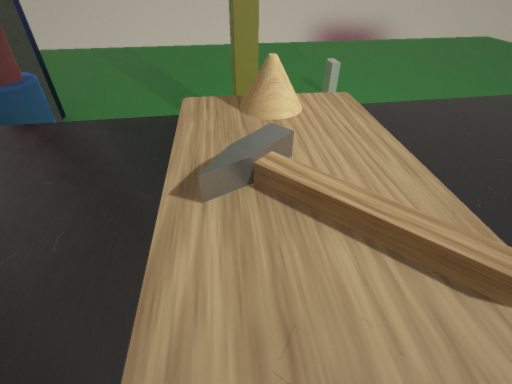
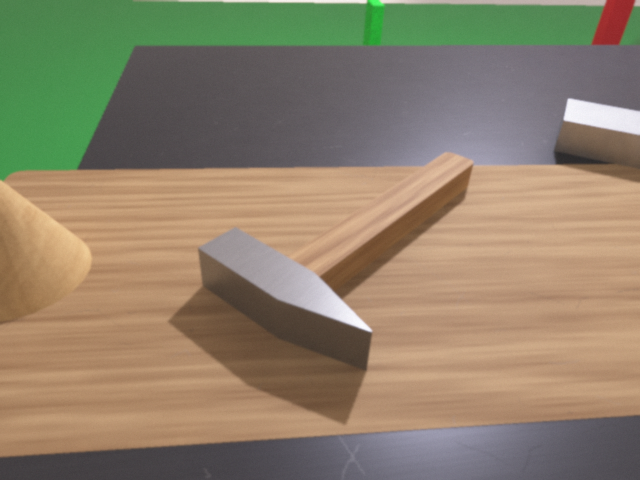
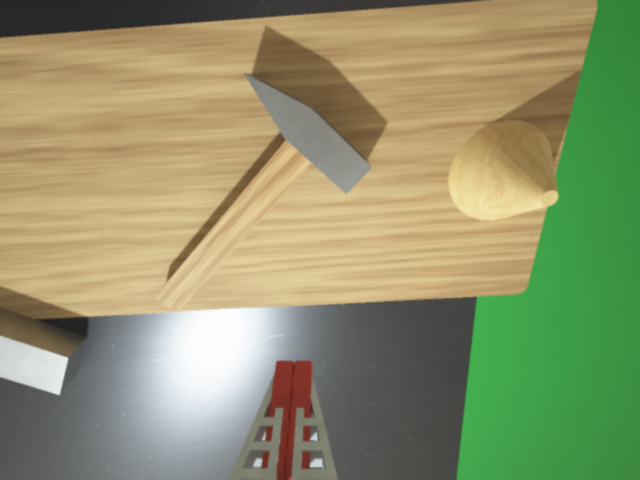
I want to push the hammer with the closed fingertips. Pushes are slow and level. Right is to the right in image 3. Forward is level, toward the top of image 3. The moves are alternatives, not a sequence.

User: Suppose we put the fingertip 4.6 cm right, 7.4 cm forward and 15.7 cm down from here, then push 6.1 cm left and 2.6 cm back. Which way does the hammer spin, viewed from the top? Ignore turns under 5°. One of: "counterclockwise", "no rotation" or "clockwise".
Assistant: clockwise

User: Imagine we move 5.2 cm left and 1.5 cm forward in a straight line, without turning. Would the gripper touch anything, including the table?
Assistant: No

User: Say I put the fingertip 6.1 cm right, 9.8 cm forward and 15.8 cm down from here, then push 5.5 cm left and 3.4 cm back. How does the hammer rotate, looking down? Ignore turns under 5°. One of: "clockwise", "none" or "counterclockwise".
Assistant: none

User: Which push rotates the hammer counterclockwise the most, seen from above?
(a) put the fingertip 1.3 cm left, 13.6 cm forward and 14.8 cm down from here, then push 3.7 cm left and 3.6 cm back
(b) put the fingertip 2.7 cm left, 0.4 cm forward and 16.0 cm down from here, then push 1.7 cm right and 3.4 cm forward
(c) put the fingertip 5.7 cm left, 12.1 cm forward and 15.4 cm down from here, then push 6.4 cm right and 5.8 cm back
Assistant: (a)
